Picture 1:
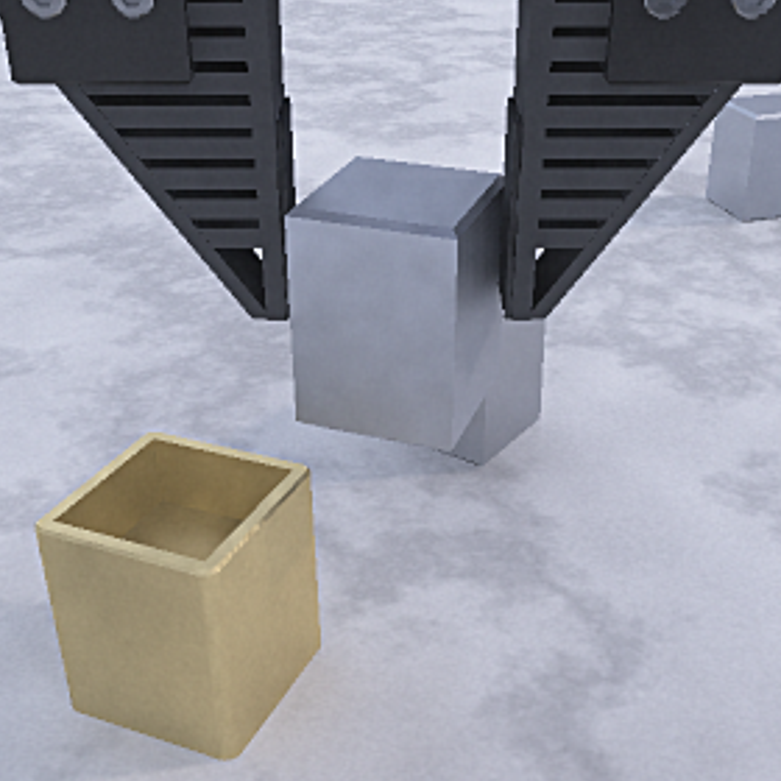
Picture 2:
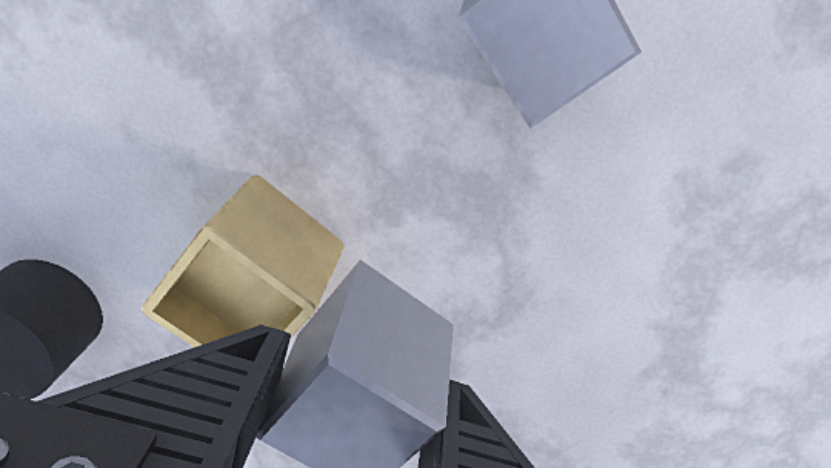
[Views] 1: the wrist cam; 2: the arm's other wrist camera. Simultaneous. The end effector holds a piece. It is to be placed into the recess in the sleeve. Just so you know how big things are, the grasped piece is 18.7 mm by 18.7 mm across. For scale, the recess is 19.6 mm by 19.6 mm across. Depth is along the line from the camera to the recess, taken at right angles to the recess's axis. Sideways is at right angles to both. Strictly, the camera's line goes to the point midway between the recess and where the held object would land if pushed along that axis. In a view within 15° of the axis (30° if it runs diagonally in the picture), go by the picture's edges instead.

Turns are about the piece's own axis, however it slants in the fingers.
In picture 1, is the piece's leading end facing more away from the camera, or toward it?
away
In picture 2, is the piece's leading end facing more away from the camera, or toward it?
away
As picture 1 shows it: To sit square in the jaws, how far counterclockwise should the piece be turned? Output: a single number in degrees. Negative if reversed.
+20.2
